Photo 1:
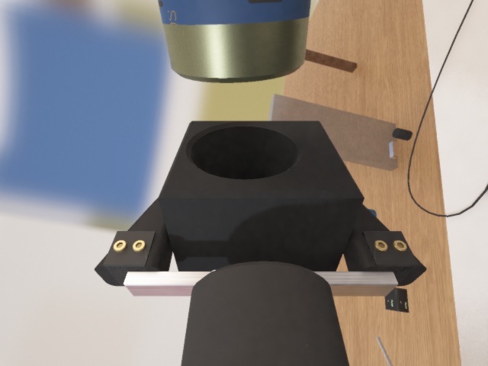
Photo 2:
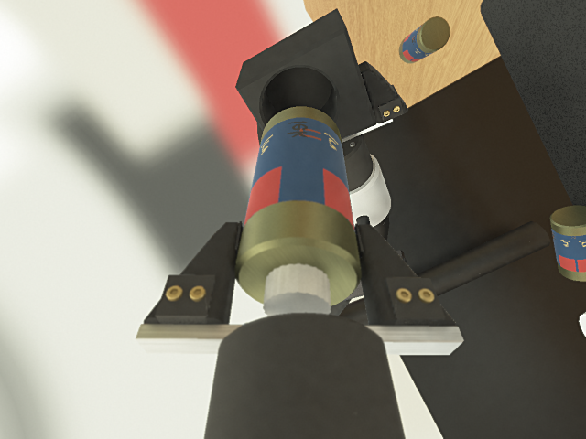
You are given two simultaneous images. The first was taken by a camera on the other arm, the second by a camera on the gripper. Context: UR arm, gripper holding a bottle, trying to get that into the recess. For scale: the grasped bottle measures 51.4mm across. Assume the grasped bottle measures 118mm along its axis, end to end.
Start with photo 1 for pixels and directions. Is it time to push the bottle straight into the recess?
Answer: No. Tilt the bottle's back end 2° right, pivoting on its leading end. Move the bottle 2.6 mm right and 5.4 mm to the far side. Then slide it straight in.
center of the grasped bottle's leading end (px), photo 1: (238, 67)
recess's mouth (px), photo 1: (244, 145)
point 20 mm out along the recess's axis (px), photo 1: (244, 106)
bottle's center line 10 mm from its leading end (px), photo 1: (236, 37)
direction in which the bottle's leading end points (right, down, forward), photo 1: [0.04, 0.80, 0.60]
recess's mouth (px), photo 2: (299, 108)
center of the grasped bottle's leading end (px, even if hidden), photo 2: (301, 143)
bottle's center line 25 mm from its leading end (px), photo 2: (300, 165)
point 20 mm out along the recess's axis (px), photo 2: (300, 121)
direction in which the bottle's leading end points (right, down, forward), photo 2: [0.03, -0.72, 0.69]
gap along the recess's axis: 37.8 mm
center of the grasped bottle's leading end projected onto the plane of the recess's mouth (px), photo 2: (299, 116)
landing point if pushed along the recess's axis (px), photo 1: (239, 150)
